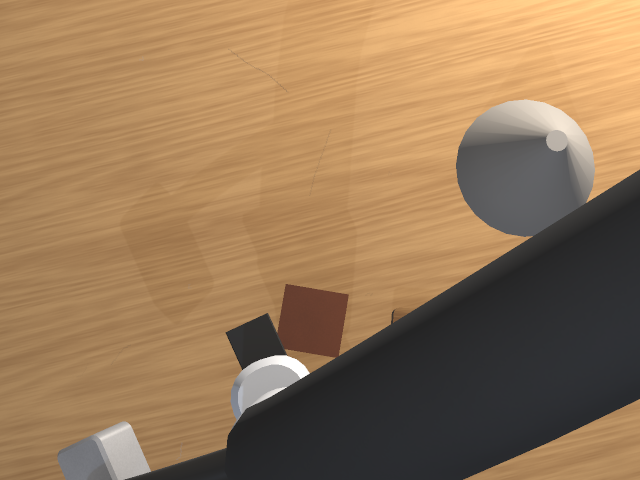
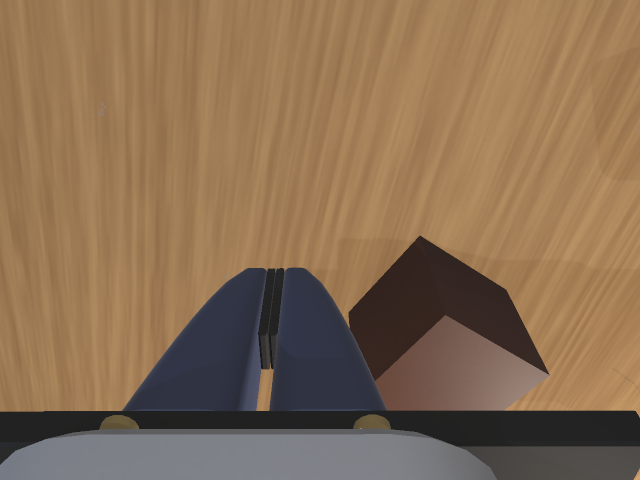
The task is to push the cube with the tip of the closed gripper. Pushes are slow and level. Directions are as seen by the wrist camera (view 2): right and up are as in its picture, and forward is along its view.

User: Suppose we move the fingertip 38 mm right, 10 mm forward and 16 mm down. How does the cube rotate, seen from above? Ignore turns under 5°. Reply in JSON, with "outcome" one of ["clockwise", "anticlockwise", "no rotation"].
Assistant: {"outcome": "clockwise"}

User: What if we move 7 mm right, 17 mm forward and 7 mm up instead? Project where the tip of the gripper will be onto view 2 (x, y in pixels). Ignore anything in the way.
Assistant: [308, 254]

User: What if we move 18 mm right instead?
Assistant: [354, 284]

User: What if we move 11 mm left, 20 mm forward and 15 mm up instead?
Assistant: [243, 224]

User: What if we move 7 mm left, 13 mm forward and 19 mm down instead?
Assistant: [254, 353]
